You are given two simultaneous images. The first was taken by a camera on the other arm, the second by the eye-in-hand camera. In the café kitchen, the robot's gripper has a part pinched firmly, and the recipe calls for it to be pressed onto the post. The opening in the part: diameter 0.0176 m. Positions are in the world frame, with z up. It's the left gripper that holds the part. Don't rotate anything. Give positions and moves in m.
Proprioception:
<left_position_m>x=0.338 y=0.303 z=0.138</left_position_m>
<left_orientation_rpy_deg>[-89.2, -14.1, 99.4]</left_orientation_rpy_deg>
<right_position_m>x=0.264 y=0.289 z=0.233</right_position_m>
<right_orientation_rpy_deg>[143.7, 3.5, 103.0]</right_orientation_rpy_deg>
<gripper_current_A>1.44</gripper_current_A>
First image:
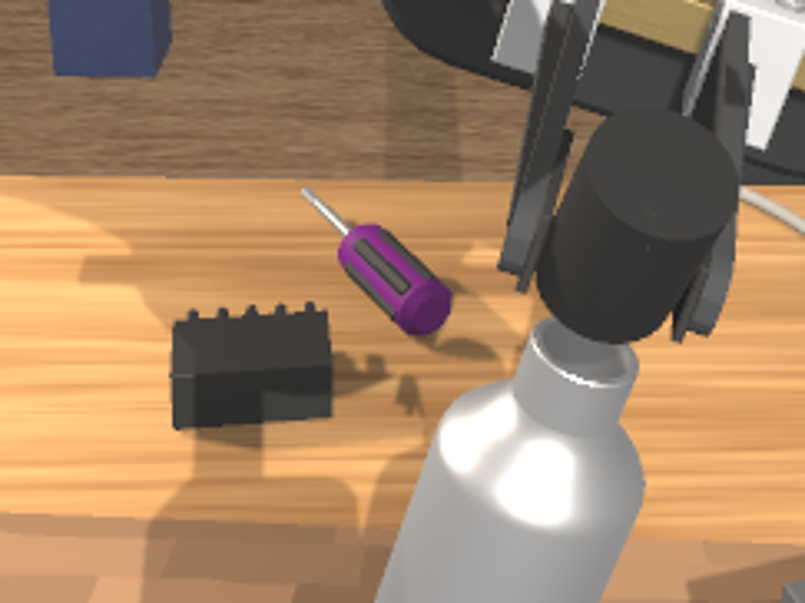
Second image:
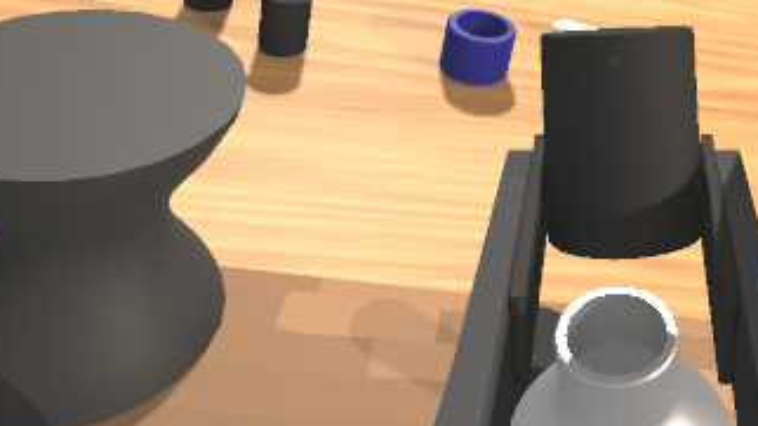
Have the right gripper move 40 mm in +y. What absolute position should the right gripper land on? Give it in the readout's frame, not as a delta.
x=0.264 y=0.329 z=0.233
